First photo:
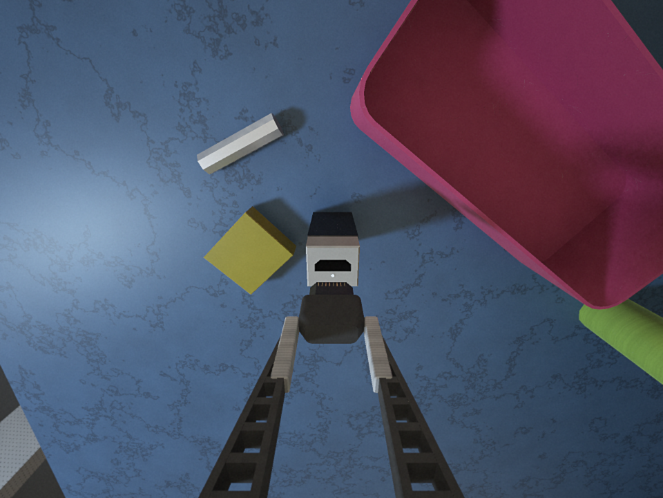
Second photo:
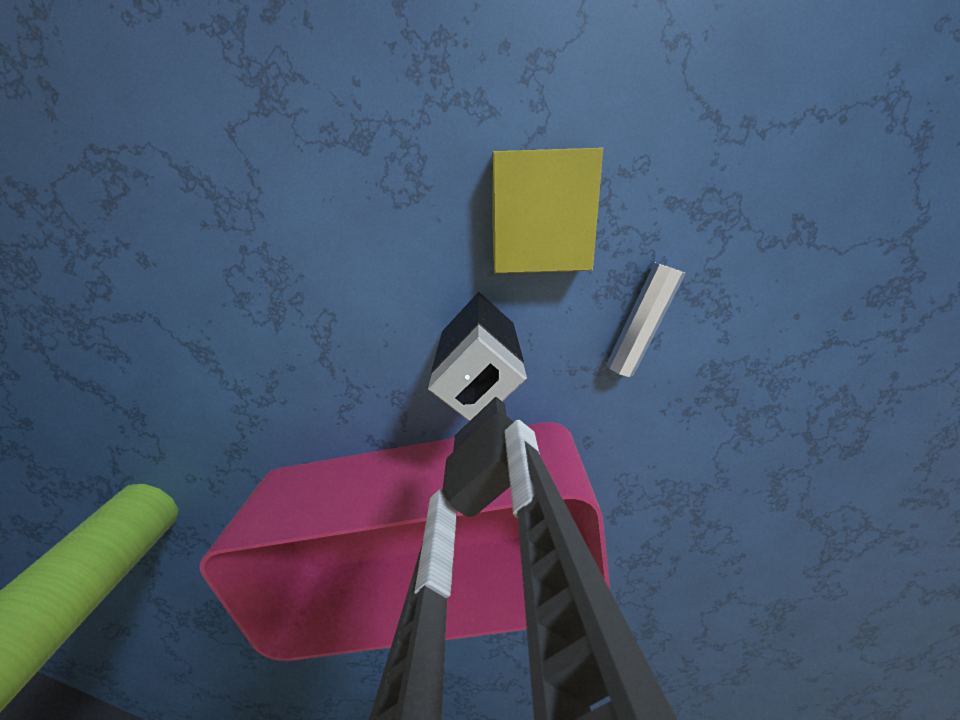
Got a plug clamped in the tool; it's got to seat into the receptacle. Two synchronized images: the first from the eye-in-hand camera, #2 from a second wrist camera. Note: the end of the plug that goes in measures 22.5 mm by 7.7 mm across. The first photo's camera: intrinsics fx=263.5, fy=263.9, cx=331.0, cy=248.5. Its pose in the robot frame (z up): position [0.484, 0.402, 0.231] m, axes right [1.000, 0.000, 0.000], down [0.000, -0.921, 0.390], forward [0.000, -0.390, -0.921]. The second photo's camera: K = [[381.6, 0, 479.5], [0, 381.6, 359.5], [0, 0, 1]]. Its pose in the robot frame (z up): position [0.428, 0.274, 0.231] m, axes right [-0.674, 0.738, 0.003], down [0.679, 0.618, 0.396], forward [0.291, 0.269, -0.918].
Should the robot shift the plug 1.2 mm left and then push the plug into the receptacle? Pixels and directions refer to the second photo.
Yes. It's already straight, so go ahead.
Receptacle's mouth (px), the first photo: [332, 265]
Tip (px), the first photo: [331, 288]
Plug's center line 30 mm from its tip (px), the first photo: [331, 325]
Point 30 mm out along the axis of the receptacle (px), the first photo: [333, 291]
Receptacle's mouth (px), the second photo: [479, 386]
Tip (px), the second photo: [482, 421]
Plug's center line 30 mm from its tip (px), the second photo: [483, 476]
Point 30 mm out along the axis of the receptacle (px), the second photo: [479, 424]
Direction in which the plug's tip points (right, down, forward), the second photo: [0.00, -0.40, 0.92]
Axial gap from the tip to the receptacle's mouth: 28.6 mm
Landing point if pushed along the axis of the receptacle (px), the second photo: [481, 386]
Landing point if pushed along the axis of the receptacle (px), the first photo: [331, 264]
